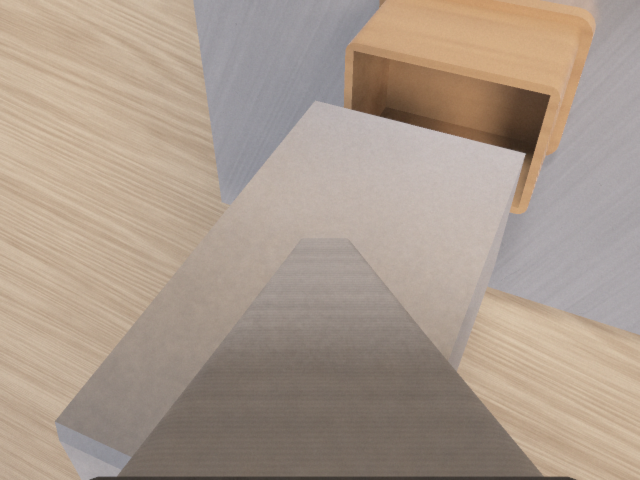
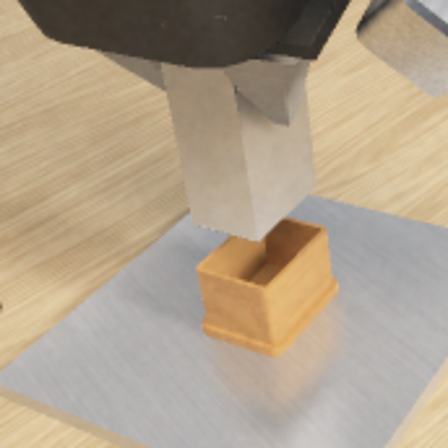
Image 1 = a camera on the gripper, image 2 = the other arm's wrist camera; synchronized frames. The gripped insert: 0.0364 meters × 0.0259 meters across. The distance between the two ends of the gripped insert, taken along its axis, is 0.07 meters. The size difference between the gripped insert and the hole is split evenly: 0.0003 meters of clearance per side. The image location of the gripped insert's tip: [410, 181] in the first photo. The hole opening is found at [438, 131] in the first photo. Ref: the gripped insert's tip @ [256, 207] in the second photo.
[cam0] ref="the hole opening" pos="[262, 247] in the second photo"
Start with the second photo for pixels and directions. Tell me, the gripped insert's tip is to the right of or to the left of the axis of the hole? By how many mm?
0.0 mm

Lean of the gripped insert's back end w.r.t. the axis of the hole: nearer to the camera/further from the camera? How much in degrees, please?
0°

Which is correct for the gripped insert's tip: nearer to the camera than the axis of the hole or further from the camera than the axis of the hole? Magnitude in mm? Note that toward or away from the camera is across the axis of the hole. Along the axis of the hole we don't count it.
further, 0.2 mm
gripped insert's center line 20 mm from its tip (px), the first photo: [370, 254]
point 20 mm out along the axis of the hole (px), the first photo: [405, 192]
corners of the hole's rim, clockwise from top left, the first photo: [353, 50], [550, 95], [518, 208], [349, 160]
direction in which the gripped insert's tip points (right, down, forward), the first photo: [0.41, -0.65, 0.64]
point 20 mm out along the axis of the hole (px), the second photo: [255, 199]
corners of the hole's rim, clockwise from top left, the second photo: [200, 267], [260, 212], [322, 229], [265, 287]
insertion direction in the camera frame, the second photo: [0.07, 0.80, 0.59]
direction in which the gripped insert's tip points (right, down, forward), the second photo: [0.08, 0.80, 0.59]
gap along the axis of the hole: 16.6 mm
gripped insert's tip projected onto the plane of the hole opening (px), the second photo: [262, 247]
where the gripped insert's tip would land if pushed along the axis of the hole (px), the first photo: [437, 131]

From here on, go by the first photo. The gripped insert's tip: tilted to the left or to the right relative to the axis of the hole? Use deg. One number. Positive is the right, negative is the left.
0
